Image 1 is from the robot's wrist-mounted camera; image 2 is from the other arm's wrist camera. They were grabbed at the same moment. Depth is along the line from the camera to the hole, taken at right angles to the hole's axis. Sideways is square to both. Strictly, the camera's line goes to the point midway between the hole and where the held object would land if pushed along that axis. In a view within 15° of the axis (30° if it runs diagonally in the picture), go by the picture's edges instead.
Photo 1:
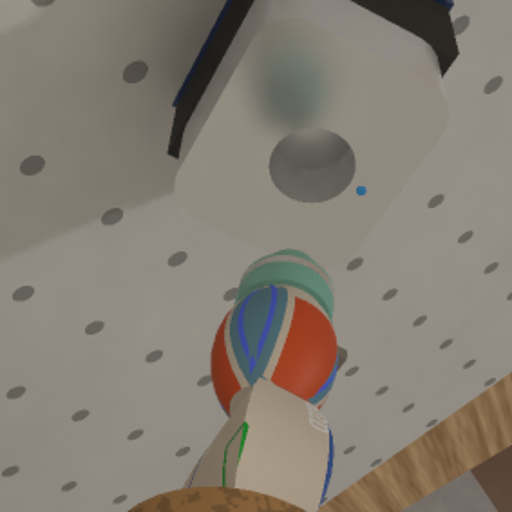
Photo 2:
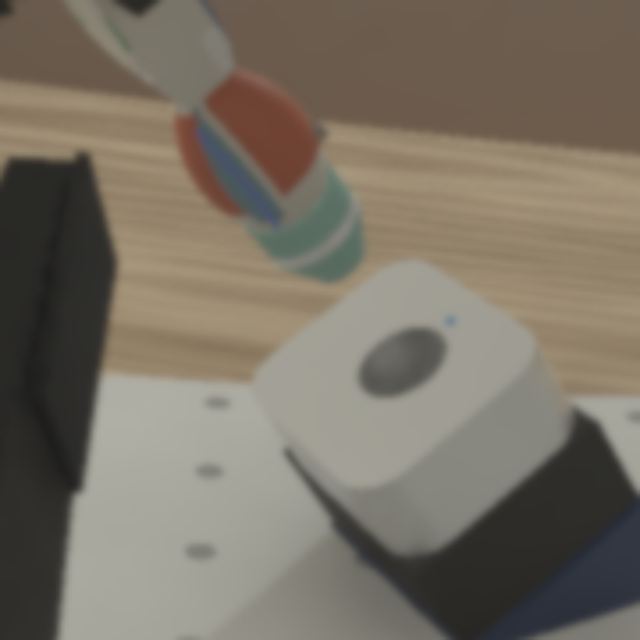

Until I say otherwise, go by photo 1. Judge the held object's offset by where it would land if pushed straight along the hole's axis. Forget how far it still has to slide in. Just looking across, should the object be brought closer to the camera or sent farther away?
closer
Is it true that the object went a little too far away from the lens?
Yes
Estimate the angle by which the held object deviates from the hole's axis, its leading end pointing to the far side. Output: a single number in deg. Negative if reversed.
4
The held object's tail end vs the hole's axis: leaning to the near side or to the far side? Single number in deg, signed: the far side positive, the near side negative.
-4
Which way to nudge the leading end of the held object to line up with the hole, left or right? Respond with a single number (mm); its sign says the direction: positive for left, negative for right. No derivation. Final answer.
-3.9
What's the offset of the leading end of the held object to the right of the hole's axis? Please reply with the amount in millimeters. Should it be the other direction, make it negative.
-3.9
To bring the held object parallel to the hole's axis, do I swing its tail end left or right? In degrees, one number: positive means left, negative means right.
-5
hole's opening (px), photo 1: (312, 166)
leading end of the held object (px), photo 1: (290, 271)
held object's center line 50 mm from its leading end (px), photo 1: (255, 456)
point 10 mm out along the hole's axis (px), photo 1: (312, 193)
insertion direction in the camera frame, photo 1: [0.08, -0.66, 0.75]
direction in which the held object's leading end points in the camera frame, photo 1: [0.17, -0.60, 0.79]
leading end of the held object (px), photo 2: (341, 261)
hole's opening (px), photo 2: (402, 361)
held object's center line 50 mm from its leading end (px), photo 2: (164, 42)
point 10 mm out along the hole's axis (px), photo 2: (378, 323)
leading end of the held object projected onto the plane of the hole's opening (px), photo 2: (413, 379)
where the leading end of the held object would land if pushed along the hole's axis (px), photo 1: (292, 185)
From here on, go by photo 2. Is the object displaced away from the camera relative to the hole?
No
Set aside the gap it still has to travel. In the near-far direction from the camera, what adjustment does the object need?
Move it farther from the camera.
